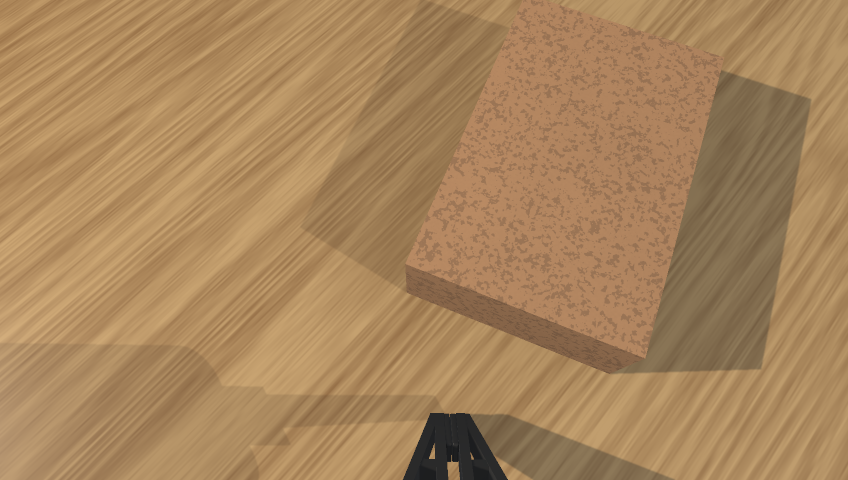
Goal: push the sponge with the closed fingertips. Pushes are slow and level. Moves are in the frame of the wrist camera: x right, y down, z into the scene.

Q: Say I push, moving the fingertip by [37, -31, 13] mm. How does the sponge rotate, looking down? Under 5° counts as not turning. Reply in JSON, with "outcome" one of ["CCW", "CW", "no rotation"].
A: {"outcome": "CCW"}
